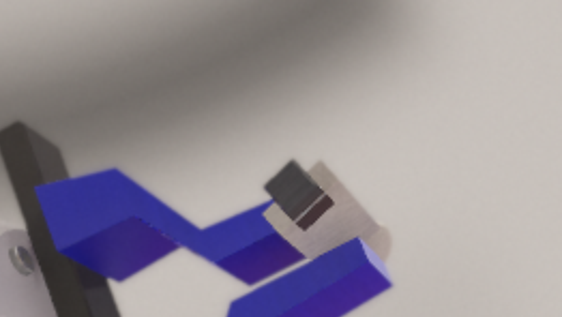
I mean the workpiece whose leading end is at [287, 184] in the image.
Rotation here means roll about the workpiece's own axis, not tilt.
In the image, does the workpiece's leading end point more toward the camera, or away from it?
toward

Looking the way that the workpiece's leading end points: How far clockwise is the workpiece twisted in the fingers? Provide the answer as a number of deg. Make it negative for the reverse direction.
18
